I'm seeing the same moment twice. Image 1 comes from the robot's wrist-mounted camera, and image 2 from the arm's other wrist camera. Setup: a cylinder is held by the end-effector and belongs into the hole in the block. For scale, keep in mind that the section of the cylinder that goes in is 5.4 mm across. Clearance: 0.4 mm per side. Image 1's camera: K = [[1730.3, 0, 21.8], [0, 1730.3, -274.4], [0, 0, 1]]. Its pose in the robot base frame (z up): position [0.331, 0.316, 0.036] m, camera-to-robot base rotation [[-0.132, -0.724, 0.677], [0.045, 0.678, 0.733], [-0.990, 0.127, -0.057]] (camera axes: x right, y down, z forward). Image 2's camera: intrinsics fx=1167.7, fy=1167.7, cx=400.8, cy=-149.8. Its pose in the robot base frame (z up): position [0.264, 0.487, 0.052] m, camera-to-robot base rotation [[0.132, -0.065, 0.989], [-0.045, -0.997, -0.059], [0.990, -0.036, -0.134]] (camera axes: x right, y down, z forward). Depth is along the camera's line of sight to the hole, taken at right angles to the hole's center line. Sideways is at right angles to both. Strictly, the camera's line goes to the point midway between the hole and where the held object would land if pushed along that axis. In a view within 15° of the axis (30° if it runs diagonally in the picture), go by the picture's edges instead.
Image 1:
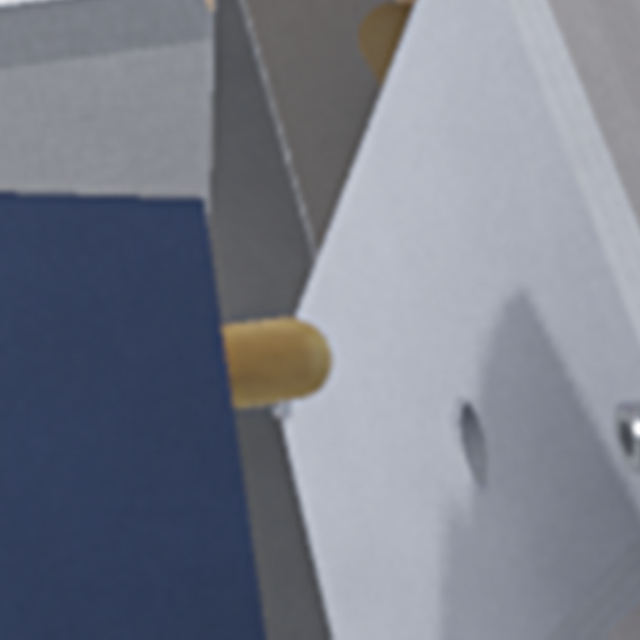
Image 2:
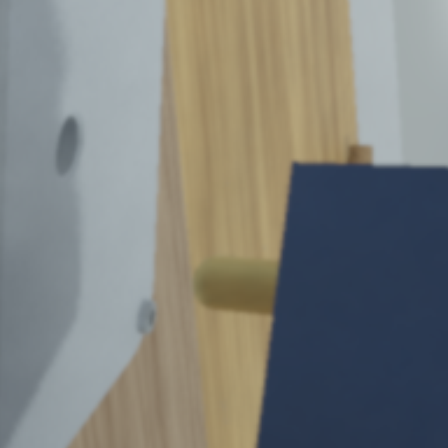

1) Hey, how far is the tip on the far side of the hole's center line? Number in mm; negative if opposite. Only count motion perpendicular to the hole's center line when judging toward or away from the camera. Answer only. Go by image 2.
7.7

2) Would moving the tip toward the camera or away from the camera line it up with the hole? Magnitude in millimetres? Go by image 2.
toward, 7.7 mm

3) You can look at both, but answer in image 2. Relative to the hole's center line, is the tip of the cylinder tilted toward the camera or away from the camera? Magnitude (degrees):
away, 1°

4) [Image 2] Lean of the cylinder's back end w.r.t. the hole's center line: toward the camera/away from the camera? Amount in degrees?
toward, 1°

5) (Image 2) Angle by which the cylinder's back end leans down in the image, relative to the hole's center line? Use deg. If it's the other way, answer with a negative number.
-1
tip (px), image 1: (330, 353)
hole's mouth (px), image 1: (469, 445)
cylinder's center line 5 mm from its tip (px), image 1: (261, 362)
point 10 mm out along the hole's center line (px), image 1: (342, 460)
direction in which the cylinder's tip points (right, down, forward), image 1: [0.99, -0.08, 0.12]
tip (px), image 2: (193, 279)
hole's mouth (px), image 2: (70, 146)
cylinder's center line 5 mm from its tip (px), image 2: (240, 284)
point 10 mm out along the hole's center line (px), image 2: (164, 155)
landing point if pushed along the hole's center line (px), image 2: (75, 266)
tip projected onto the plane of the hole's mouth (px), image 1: (505, 334)

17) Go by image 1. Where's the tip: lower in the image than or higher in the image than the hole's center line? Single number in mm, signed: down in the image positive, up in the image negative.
-7.2

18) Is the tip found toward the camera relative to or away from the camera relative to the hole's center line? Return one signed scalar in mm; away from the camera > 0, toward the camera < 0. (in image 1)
-12.1

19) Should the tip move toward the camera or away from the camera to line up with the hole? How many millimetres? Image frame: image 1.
away, 12.1 mm
